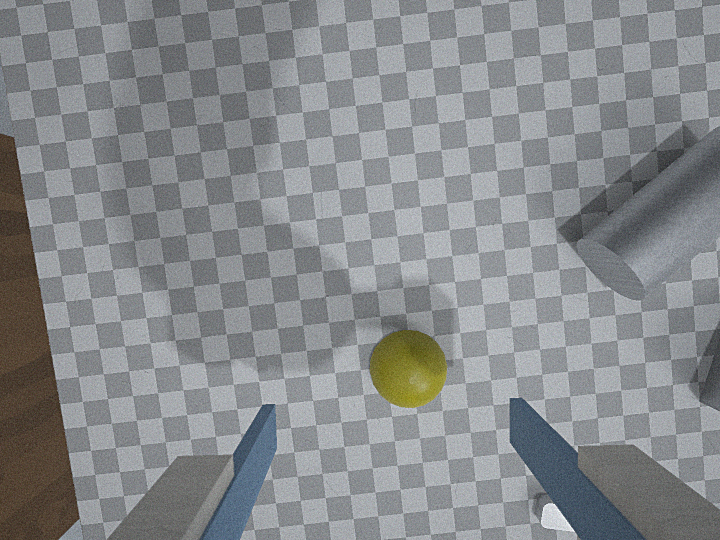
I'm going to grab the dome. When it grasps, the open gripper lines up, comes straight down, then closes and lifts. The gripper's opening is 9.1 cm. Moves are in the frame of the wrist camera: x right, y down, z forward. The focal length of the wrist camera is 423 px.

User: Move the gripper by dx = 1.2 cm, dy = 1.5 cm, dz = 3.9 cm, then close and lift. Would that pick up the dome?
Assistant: No.
